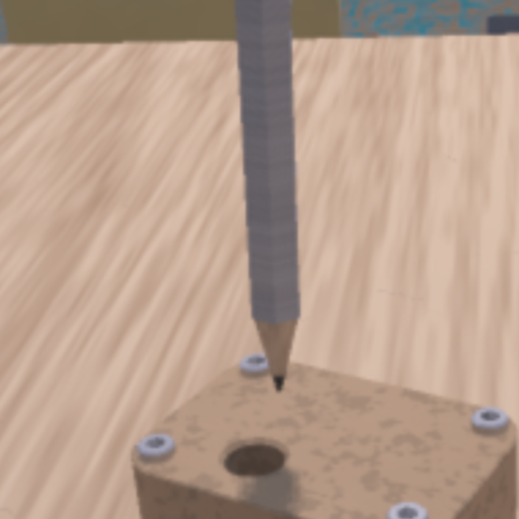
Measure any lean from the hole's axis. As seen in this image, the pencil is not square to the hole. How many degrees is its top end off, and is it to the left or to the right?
2 degrees, to the right
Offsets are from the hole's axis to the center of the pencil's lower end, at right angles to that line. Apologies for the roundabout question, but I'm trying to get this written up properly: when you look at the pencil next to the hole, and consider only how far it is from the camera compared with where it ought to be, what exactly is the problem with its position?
It's too far from the camera
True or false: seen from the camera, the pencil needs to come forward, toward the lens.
True
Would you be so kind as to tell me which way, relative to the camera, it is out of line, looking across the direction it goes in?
Away from the camera
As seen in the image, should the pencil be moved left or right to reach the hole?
Left
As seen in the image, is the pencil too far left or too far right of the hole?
Too far right
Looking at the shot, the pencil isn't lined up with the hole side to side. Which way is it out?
Right
